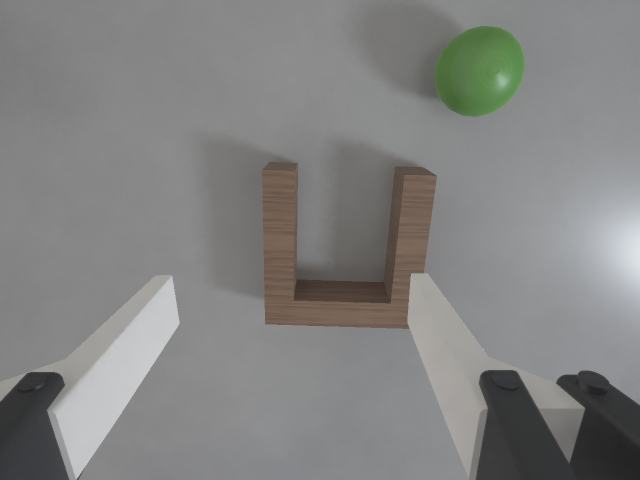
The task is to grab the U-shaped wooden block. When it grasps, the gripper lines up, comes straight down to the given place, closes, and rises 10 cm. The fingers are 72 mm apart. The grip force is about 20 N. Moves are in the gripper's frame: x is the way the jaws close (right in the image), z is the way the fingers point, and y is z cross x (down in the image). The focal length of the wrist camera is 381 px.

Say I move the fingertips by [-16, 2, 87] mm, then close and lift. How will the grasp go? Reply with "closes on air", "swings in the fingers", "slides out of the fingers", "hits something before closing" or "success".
success

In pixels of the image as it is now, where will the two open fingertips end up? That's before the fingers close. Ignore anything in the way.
[206, 222] and [343, 221]

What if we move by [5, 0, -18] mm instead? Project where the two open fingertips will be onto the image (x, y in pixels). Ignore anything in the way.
[170, 332] and [442, 331]

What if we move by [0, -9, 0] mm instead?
[171, 272] and [411, 271]

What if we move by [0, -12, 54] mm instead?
[217, 214] and [384, 212]

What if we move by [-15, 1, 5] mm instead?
[134, 295] and [357, 293]

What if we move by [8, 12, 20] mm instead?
[222, 303] and [417, 301]

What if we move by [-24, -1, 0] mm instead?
[98, 298] and [330, 297]

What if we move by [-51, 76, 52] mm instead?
[132, 384] and [274, 383]
